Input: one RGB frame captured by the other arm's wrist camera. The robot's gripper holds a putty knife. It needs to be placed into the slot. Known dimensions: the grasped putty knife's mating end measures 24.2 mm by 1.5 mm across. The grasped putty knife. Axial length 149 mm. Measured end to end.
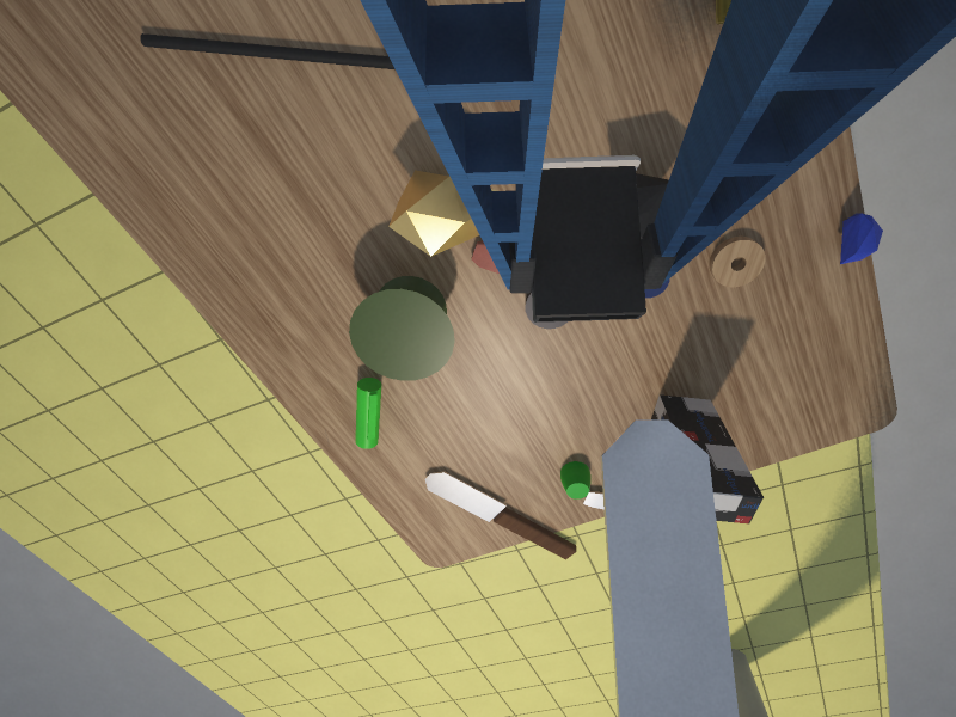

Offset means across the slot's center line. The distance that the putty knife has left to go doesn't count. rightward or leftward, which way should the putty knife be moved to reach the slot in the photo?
leftward

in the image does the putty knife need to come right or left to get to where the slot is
left

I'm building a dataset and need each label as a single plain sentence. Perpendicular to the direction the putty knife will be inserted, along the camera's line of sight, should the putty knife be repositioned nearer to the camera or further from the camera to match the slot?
It should be repositioned further from the camera.

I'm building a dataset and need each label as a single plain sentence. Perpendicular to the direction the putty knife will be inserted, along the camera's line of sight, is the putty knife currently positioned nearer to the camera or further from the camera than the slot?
It is positioned nearer to the camera.

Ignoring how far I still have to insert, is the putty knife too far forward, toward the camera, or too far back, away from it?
It's too far forward.

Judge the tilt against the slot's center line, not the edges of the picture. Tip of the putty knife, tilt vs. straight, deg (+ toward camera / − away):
-6°
